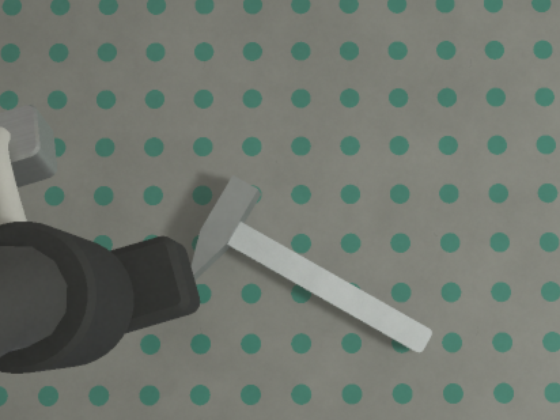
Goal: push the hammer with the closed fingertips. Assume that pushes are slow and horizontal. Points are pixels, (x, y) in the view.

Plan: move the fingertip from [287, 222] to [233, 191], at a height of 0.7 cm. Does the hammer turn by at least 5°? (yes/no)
yes
